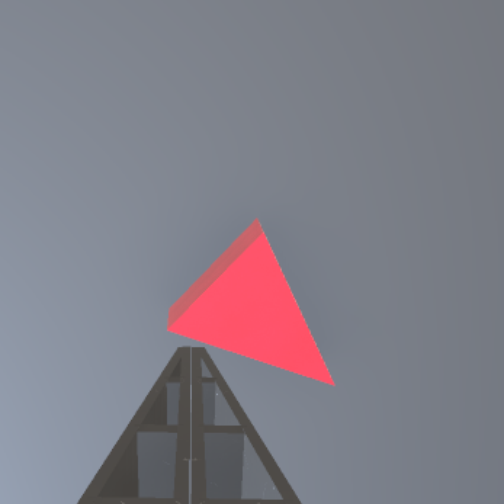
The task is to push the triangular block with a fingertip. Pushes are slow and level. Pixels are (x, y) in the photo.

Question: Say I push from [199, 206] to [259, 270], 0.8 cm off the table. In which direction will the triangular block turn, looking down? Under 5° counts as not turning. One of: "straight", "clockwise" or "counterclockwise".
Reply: clockwise
